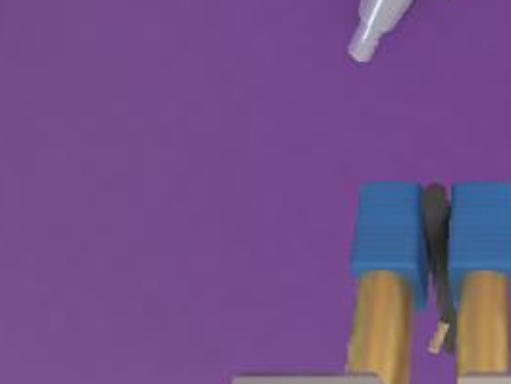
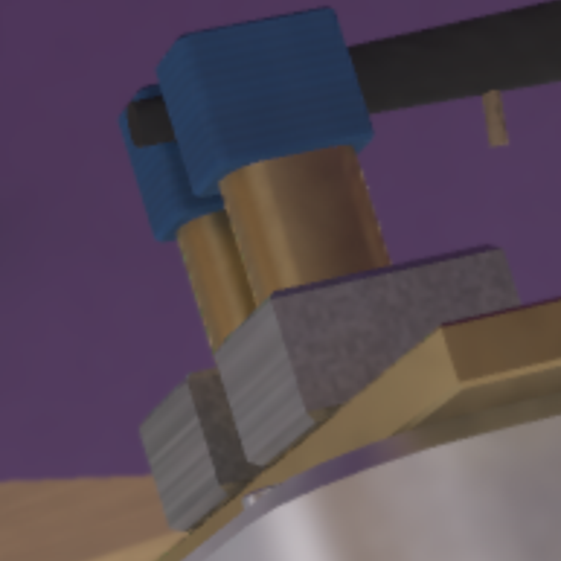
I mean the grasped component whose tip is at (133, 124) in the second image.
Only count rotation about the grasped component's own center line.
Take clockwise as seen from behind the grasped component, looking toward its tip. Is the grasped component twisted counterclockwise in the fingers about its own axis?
yes

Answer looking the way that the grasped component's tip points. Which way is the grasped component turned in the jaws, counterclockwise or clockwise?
counterclockwise

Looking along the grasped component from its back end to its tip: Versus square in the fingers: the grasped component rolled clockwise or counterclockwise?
counterclockwise
